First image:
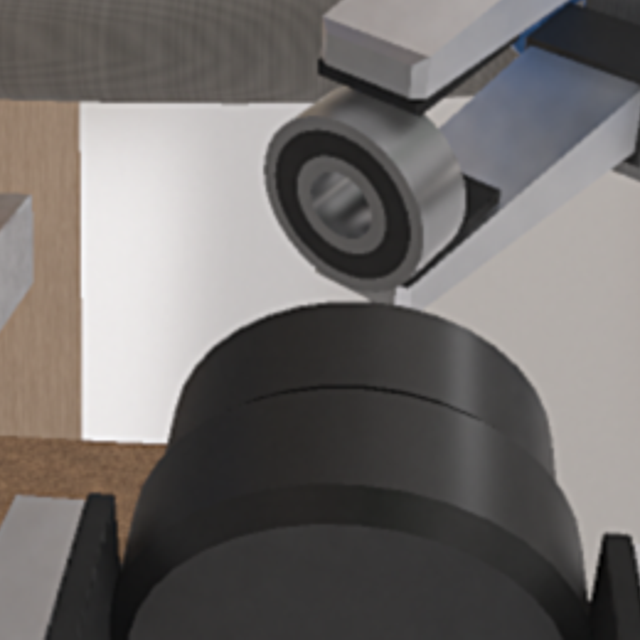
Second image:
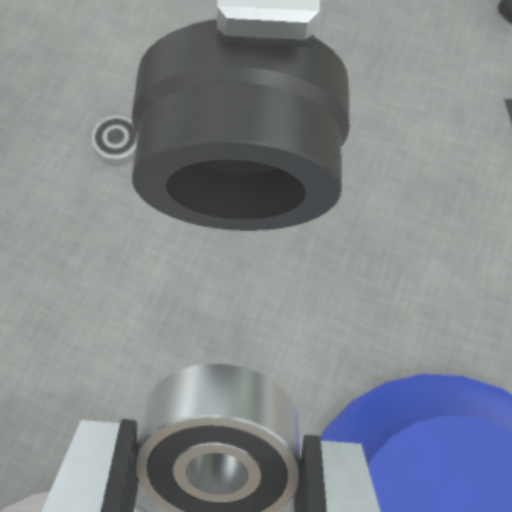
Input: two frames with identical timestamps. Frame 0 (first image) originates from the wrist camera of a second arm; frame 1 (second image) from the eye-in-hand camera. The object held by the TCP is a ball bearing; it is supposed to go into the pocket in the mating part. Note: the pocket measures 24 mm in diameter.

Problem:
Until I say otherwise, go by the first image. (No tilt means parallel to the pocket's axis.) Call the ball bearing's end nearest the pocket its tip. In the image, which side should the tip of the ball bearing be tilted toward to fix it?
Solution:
Right
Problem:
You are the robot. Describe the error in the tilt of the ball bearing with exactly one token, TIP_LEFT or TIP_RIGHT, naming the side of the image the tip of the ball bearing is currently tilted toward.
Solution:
TIP_LEFT
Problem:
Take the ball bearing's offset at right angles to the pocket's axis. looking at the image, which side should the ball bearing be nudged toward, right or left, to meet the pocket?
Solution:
right
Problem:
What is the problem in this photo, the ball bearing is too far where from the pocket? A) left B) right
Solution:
A
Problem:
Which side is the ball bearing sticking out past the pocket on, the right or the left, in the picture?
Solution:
left
